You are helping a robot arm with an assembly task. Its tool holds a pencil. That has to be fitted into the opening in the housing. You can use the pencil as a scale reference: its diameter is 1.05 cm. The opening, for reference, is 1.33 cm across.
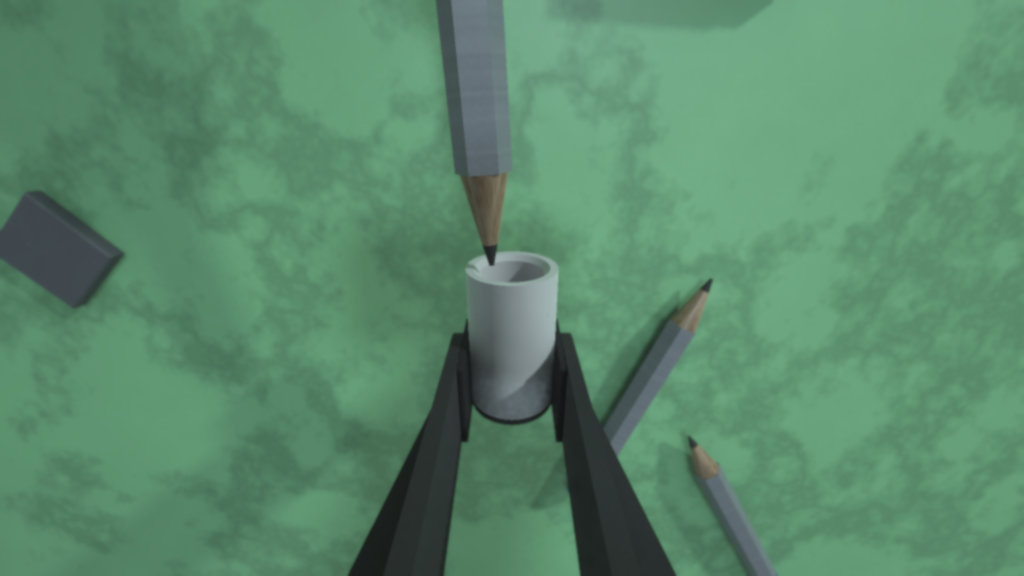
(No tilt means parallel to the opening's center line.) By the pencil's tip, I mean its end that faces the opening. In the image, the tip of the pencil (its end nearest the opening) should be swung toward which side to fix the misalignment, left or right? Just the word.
left
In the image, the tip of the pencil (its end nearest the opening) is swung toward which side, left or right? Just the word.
right
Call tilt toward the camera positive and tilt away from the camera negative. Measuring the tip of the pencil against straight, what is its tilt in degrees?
+2°
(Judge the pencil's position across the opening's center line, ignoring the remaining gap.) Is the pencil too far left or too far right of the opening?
left
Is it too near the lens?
Yes
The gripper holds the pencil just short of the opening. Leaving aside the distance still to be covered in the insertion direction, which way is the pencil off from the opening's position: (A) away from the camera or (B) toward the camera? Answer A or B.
B
